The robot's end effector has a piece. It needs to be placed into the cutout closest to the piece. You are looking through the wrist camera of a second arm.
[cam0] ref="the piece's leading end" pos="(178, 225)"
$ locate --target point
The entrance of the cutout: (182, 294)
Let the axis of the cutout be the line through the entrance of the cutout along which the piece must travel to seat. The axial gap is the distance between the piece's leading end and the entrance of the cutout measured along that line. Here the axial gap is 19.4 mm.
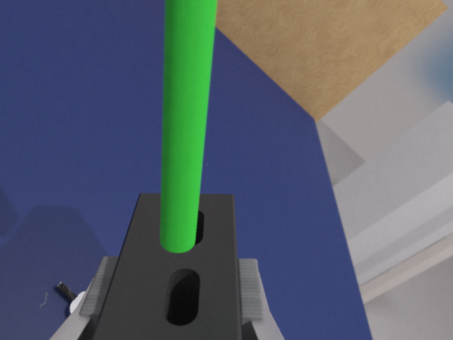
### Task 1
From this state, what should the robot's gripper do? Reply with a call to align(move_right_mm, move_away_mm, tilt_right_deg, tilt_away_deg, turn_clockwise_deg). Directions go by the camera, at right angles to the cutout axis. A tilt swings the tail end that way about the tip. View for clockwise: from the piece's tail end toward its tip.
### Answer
align(0.0, -5.5, -5, 3, 4)
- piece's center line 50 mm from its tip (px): (189, 24)
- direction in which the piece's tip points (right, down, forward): [-0.09, 0.84, 0.53]
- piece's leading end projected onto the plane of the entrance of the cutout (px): (181, 279)
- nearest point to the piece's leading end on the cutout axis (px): (179, 240)
